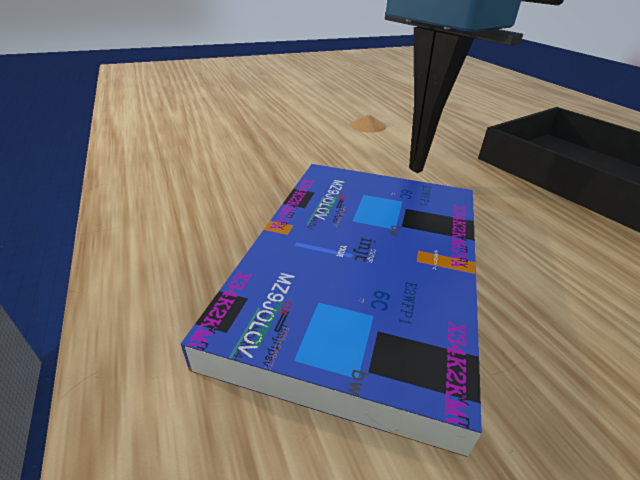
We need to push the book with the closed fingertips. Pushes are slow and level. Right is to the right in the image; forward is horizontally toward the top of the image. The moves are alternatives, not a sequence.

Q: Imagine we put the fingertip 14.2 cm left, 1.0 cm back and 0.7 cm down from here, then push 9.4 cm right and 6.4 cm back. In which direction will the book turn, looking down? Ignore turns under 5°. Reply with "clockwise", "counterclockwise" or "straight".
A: clockwise

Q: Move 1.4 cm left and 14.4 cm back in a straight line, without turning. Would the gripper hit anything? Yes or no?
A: Yes

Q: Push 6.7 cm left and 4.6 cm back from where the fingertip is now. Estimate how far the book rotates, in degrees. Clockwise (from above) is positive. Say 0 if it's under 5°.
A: -16
